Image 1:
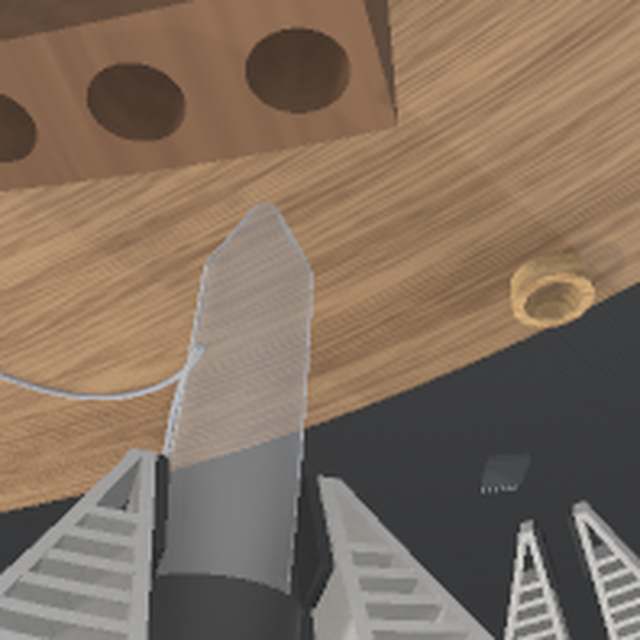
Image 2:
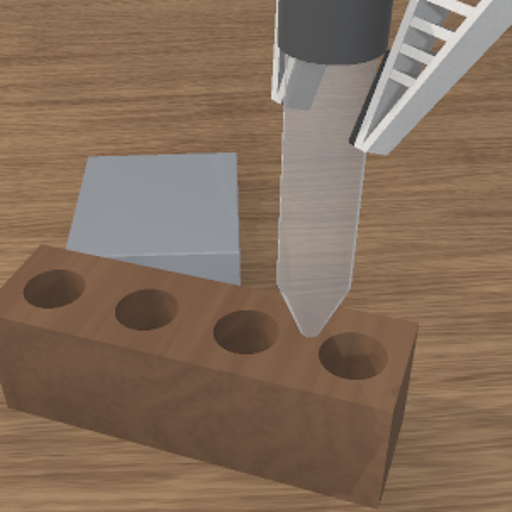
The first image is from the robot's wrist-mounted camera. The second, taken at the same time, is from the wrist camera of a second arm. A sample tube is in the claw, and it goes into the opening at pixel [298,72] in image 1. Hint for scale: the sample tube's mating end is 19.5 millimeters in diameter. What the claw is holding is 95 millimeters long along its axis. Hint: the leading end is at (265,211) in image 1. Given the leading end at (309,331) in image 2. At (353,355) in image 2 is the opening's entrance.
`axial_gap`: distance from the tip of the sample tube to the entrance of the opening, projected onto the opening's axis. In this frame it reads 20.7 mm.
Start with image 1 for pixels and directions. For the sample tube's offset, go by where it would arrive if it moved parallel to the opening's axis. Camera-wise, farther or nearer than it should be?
Farther

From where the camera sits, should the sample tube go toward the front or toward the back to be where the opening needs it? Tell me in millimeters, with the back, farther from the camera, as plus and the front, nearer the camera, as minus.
-18 mm

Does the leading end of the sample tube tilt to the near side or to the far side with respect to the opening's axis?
Far side

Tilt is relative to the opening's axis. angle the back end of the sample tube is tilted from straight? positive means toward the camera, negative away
+2°
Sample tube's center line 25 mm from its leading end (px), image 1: (254,309)
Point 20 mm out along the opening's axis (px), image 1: (293,138)
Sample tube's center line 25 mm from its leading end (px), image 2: (315,258)
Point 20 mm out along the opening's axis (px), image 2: (358,305)
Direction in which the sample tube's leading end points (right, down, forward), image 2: [0.00, 0.76, 0.65]
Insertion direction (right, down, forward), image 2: [0.02, 0.75, 0.66]
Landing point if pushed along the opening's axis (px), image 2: (307,384)
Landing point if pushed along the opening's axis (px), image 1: (272,141)
